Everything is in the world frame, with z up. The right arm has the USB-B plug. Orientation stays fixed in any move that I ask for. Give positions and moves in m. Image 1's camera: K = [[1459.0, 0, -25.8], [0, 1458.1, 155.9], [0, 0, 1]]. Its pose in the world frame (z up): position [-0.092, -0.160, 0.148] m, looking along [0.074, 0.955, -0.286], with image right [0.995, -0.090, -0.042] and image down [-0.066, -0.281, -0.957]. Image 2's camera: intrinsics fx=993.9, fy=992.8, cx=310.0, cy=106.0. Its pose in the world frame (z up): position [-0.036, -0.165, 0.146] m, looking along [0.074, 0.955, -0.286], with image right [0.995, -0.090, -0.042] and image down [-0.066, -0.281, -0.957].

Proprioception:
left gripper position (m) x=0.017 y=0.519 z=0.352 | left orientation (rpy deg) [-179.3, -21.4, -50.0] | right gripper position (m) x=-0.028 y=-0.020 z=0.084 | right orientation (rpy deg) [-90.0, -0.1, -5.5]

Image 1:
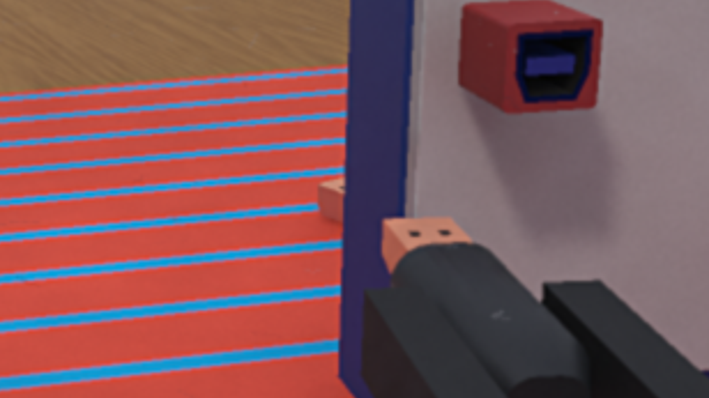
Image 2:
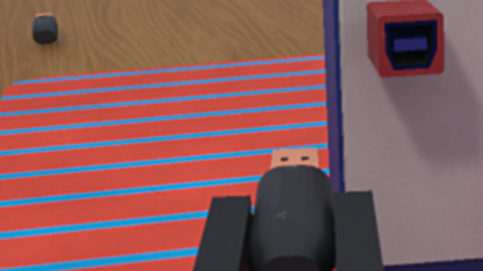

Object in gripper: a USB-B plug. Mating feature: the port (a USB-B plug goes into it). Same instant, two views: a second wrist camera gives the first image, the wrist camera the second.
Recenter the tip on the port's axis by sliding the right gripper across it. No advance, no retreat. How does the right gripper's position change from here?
x=0.024 y=0.000 z=0.017
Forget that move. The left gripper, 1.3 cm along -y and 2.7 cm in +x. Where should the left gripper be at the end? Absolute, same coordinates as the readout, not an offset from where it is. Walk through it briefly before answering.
Now at x=0.017 y=0.519 z=0.352
Move by x=0.027 y=-0.013 z=0.000
x: 0.017 + 0.027 = 0.044
y: 0.519 - 0.013 = 0.506
z: 0.352 + 0.000 = 0.352
Answer: x=0.044 y=0.506 z=0.352
